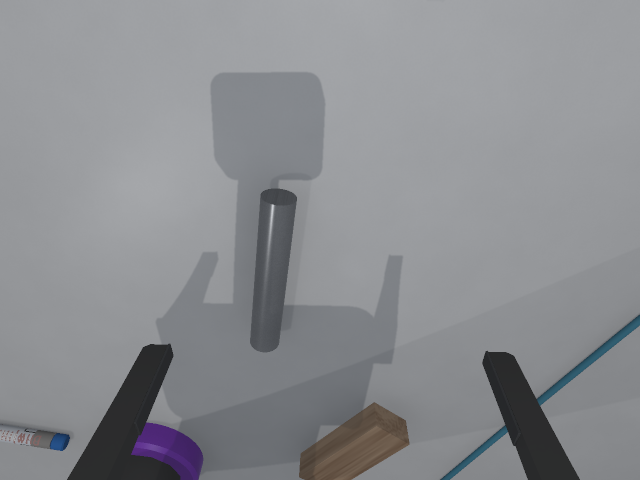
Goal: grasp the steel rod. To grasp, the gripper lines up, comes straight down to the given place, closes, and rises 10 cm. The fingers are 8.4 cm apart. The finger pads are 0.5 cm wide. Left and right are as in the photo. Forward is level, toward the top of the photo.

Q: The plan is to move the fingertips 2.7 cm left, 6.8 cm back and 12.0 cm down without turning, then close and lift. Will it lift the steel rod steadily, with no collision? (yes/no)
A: yes
